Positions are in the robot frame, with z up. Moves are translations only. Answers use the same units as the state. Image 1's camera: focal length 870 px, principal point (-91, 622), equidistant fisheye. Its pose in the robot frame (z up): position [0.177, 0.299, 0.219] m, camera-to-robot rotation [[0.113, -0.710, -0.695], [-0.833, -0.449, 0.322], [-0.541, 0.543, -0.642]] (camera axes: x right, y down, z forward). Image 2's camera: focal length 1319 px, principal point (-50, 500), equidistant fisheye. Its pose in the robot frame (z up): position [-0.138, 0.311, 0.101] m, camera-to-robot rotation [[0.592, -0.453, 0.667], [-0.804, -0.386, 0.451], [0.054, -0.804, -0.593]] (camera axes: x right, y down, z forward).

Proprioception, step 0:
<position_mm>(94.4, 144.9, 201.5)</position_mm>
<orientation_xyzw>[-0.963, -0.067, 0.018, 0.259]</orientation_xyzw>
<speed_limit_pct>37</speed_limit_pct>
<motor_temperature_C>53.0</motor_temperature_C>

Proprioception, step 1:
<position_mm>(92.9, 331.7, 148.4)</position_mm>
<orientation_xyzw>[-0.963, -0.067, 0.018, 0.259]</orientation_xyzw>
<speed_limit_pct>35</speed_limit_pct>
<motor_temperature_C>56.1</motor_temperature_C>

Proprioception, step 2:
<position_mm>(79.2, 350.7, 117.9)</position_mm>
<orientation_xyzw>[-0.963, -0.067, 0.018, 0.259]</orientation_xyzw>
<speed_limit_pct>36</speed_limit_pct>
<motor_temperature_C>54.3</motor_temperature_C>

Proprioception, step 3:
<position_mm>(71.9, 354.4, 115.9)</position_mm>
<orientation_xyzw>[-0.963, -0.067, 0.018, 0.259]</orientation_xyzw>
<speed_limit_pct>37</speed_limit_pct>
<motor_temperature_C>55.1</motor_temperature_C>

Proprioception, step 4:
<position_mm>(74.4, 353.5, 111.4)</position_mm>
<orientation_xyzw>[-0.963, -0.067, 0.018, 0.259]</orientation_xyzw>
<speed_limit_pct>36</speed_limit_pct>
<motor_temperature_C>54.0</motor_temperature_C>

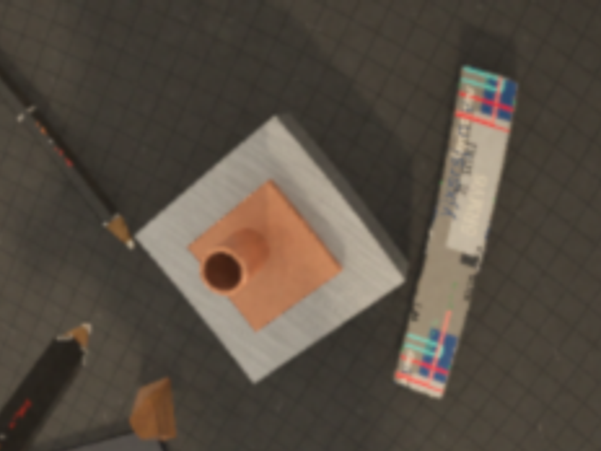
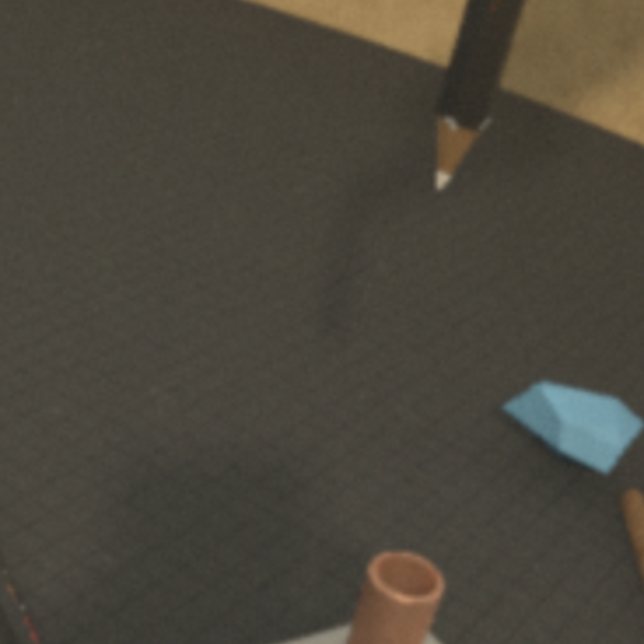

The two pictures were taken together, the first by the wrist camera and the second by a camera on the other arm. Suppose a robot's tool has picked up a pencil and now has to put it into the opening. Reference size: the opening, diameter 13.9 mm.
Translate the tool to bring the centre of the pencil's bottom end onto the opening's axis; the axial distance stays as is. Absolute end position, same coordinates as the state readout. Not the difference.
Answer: (75.4, 338.7, 111.4)
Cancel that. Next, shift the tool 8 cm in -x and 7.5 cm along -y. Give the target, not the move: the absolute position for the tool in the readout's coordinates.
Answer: (-5.6, 278.5, 111.4)
